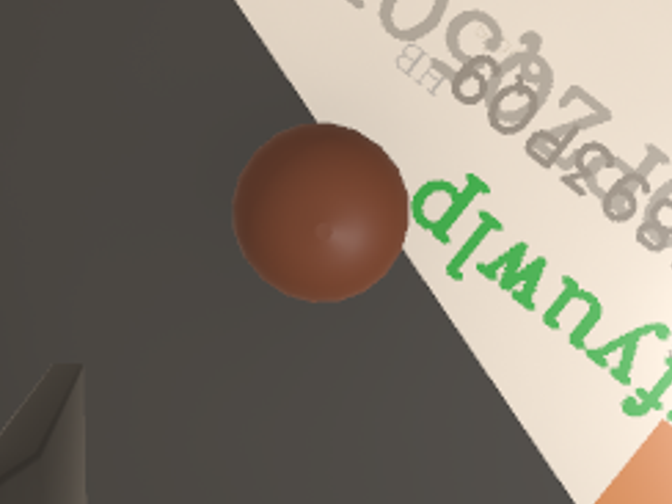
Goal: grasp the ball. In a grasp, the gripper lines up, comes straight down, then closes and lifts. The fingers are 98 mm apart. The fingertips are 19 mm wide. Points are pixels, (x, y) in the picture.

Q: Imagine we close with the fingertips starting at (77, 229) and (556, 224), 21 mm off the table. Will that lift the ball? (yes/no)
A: yes
